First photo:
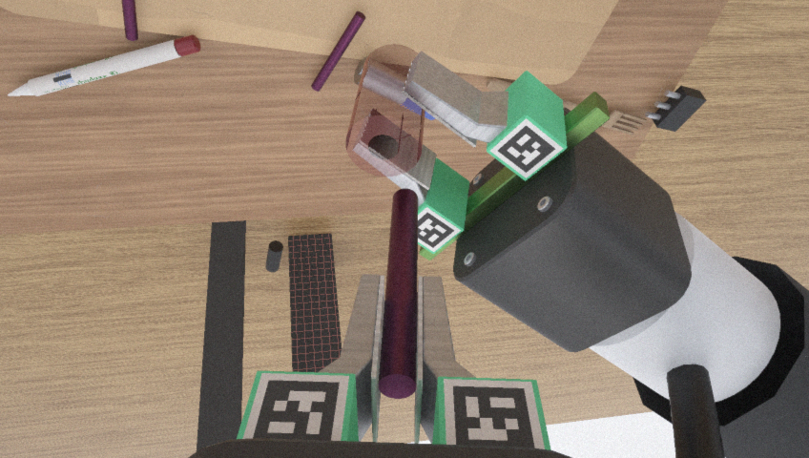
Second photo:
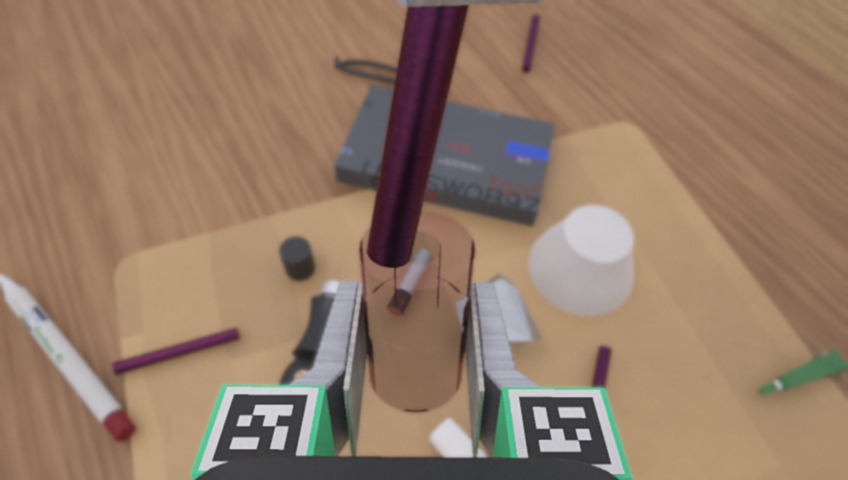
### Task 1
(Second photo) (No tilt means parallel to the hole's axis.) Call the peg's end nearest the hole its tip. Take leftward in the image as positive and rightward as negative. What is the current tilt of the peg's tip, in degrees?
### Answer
10°
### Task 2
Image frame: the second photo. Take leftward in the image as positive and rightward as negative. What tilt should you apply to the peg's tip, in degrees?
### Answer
-10°
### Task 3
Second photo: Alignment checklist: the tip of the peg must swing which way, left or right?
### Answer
right
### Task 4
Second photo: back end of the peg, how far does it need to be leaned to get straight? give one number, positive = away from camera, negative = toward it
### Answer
-3°
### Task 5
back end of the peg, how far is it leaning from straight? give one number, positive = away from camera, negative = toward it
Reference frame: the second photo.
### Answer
+3°
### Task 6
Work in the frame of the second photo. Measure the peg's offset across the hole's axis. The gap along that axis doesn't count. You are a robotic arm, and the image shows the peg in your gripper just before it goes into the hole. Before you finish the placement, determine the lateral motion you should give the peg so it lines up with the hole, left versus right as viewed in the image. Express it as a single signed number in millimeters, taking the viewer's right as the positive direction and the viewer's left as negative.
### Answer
+5.1 mm
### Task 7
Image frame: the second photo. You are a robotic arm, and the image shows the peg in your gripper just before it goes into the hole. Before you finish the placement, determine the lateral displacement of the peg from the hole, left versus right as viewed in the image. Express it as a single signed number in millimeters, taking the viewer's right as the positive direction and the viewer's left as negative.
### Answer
-5.1 mm
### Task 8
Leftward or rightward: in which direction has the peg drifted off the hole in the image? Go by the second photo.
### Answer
Leftward
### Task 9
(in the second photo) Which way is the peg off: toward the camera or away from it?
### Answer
Toward the camera, 12.0 mm.
